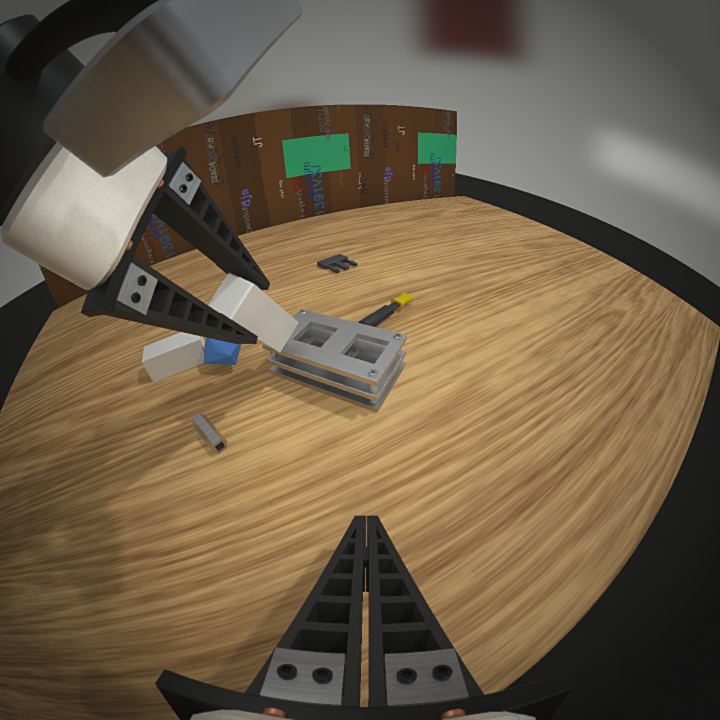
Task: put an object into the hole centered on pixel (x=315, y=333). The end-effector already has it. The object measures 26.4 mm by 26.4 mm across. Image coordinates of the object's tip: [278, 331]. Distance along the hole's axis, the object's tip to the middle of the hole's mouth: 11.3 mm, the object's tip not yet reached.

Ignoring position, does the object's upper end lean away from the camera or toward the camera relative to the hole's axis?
Toward
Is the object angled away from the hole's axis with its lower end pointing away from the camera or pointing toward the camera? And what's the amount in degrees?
Away, 27°
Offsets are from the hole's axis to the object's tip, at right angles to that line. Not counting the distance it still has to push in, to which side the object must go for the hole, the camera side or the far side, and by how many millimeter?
To the far side, 2.4 mm.
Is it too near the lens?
Yes
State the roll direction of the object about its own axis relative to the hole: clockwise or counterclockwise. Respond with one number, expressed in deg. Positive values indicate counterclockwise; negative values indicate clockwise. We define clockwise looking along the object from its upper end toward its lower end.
-10
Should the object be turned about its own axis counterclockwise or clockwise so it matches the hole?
Counterclockwise
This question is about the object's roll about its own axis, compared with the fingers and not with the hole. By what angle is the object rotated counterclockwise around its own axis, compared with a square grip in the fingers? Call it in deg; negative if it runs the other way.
-25
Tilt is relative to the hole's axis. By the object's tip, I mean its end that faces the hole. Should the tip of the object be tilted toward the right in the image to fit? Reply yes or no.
no
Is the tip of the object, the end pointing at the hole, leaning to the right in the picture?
Yes
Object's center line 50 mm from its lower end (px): [240, 303]
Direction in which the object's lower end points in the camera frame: [0.29, 0.28, 0.92]
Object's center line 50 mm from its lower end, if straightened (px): [264, 272]
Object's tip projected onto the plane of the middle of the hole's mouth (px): [281, 342]
